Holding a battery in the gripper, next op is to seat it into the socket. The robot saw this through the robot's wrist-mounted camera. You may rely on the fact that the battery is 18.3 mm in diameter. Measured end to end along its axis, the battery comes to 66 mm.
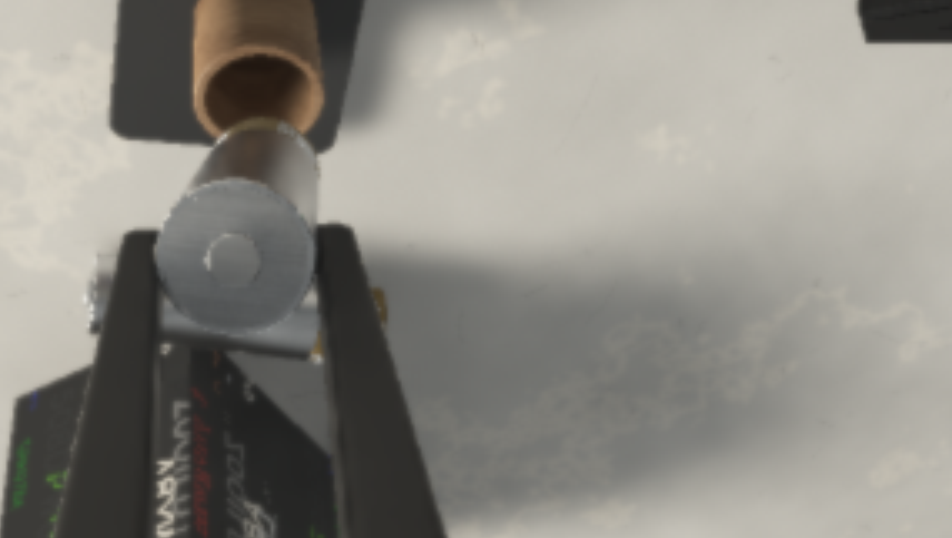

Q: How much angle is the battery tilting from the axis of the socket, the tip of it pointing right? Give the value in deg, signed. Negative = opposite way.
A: 3
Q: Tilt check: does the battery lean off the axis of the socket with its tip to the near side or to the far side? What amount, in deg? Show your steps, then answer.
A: If it were straight, the battery would be seen about 40° from end-on
It's seen about 9° from end-on
Its rear end leans 40 - 9 = 31° to the near side, so its tip points to the far side
Answer: 31 degrees to the far side
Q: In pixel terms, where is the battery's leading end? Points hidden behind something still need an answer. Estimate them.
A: (263, 173)
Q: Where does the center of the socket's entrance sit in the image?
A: (259, 99)
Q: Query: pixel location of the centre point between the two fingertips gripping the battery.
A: (238, 251)
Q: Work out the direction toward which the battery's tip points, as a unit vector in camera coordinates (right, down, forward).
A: [0.05, -0.04, 1.00]
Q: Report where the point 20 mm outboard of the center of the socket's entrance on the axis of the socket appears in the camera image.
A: (263, 173)
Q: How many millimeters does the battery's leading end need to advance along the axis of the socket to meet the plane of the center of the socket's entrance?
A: 19.7 mm
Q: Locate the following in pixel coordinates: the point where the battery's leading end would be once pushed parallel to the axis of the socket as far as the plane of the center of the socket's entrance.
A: (259, 100)
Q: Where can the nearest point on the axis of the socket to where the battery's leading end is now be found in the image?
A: (263, 172)
